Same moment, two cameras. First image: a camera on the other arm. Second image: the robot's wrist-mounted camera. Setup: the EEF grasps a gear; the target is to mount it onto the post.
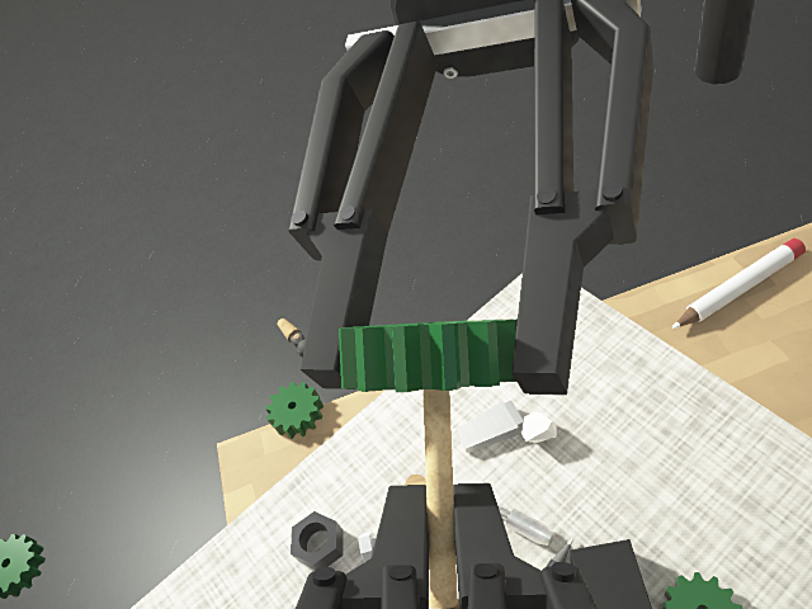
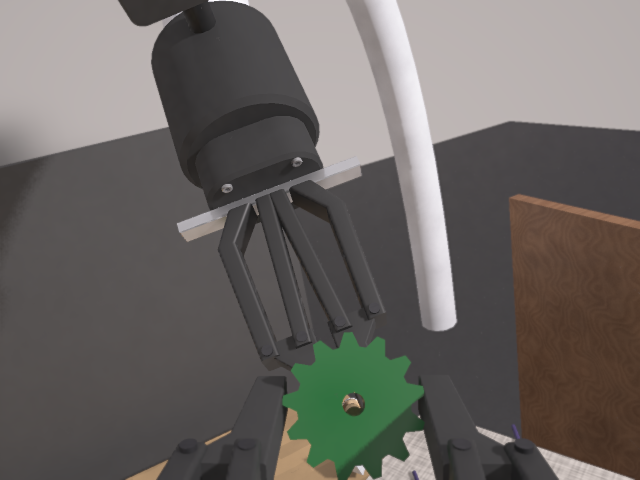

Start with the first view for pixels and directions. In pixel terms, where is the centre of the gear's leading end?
(432, 381)
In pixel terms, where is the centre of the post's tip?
(436, 385)
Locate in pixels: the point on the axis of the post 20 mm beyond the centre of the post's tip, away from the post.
(433, 304)
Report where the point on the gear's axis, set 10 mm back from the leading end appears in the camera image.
(430, 339)
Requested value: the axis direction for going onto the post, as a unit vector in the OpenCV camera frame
[0.03, 1.00, -0.01]
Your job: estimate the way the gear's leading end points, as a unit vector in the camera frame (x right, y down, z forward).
[0.05, 1.00, -0.02]
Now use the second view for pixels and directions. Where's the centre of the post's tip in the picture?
(354, 416)
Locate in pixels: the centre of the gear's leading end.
(352, 403)
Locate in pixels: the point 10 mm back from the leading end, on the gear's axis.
(353, 404)
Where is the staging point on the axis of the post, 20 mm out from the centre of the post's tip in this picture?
(356, 420)
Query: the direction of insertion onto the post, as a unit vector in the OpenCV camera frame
[0.04, 0.27, 0.96]
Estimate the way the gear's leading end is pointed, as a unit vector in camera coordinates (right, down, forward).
[0.03, 0.27, 0.96]
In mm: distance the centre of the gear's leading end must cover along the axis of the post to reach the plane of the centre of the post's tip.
1.5 mm
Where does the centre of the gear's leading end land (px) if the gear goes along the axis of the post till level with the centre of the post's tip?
(352, 403)
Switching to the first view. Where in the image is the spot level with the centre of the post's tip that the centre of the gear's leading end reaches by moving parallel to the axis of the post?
(432, 387)
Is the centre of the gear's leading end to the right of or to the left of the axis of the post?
left
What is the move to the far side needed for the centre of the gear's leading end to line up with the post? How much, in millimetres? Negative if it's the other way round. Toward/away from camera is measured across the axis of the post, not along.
4.2
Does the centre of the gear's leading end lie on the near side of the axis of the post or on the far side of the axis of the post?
near side
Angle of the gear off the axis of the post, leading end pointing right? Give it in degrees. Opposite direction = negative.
1
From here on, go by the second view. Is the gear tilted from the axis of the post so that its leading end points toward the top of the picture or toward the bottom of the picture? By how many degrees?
0°
